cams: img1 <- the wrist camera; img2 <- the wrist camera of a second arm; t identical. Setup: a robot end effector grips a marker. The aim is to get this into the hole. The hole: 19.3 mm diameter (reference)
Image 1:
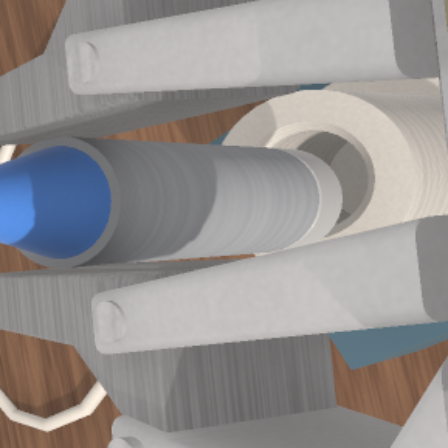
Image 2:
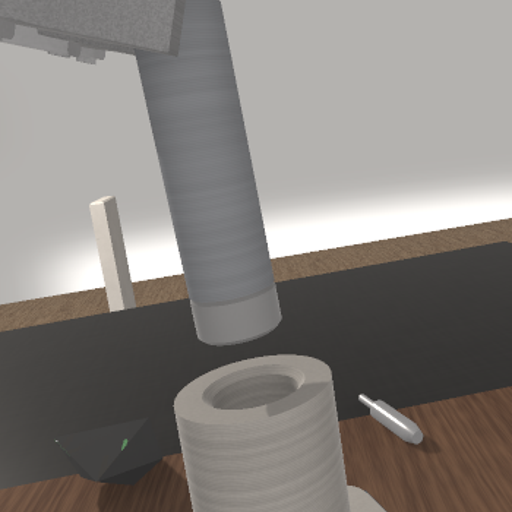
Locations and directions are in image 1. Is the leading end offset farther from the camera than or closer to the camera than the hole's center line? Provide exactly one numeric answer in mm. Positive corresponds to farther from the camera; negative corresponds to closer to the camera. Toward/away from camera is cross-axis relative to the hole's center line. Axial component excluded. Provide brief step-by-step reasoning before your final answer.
Image 1: leading end at (285, 200), hole at (305, 180)
Image 2: leading end at (241, 330), hole at (254, 385)
Let g be the gap along the axis, d the offset away from image 1's camera, and s the offset downward in image 1
s ≈ 3.4 mm
In image 1 it looks 3.1 mm out along the axis: 0.4 g + 0.92 d - 0.02 s = 3.1
In image 2 it looks 12.5 mm out along the axis: 0.92 g - 0.09 d + 0.37 s = 12.5
Solving: g = 12.0 mm, d = -1.8 mm
Final answer: -1.8
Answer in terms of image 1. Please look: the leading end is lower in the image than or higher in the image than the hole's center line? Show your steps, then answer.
Leading end at (285, 200), hole at (305, 180)
Gap along the axis ≈ 12.0 mm
Pushed straight in, it lands at (316, 197)
Its miss has a component of 17.8 px down in the image
Scale that way ≈ 5.21 px/mm
Offset = 17.8 / 5.21 = 3.4 mm
Final answer: Lower
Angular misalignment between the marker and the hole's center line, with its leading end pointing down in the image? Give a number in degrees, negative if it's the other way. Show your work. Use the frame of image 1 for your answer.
Leading end at (285, 200)
50 mm back along its center line: (136, 201)
If it were straight, that would be at (126, 211)
The difference has a component of 9.3 px up in the image
At about 6.42 px/mm, that's 9.3 / 6.42 = 1.4 mm
Its rear end leans asin(1.4 / 50) = 2° that way, so its leading end points down in the image
Final answer: 2
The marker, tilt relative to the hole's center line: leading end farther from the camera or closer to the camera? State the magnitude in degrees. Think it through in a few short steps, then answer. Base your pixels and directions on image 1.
If it were straight, the marker would be seen about 24° from end-on
It's seen about 23° from end-on
Its rear end leans 24 - 23 = 1° closer to the camera, so its leading end points farther from the camera
Final answer: Farther, 1 degree
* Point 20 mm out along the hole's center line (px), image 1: (251, 183)
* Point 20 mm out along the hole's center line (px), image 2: (240, 299)
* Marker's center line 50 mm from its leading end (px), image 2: (195, 108)
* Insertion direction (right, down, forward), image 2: [0.12, 0.98, 0.16]
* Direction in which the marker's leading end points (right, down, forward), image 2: [0.15, 0.97, 0.19]
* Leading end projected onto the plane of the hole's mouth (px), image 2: (249, 380)
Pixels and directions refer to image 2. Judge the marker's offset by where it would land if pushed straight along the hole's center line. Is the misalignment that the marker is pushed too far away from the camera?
Yes
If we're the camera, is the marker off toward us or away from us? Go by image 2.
away from us
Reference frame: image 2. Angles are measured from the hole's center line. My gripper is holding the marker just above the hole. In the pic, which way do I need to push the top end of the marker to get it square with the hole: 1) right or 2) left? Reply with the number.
1
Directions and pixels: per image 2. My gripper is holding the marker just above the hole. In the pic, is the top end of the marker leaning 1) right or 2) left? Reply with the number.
2
